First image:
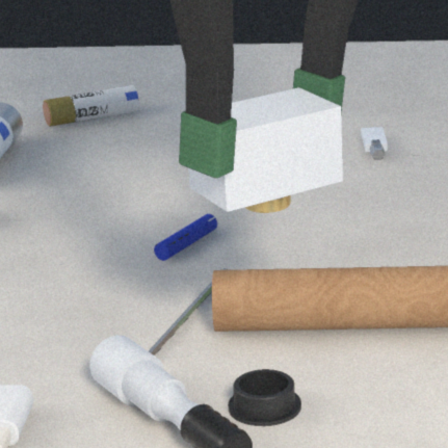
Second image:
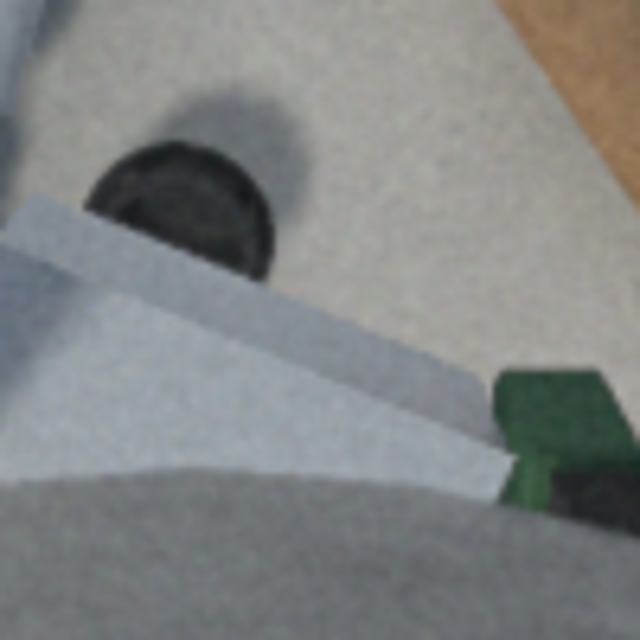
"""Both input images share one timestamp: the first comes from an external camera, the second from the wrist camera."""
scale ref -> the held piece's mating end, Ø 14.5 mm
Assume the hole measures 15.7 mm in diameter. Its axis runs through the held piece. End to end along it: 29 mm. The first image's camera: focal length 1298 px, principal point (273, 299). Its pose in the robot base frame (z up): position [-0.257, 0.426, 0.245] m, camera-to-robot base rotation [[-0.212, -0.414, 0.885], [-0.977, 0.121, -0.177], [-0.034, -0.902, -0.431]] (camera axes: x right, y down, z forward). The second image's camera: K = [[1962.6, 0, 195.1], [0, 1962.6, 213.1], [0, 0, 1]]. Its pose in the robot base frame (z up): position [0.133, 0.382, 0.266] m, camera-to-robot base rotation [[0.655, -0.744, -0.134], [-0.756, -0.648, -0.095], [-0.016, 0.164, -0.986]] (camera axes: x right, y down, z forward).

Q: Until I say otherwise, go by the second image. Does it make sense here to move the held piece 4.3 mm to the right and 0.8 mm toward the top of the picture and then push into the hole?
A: No. That move goes the wrong way. Move the held piece 4.3 mm to the left and 0.8 mm toward the top of the picture. Then guide it straight in.
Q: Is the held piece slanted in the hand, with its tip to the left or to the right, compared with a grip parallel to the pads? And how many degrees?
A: 2 deg right
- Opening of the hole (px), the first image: (263, 383)
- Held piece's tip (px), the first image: (267, 204)
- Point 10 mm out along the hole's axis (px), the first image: (262, 355)
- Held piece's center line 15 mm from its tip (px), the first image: (264, 156)
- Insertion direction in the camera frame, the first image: [0.03, 0.90, 0.43]
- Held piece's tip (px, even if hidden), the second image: (205, 391)
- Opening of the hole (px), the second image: (174, 252)
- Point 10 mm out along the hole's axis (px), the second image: (171, 269)
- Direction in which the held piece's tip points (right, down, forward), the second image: [0.04, -0.16, 0.99]
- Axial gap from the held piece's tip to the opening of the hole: 59.7 mm
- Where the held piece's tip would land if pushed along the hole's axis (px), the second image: (211, 259)
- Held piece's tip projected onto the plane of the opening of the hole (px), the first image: (273, 378)
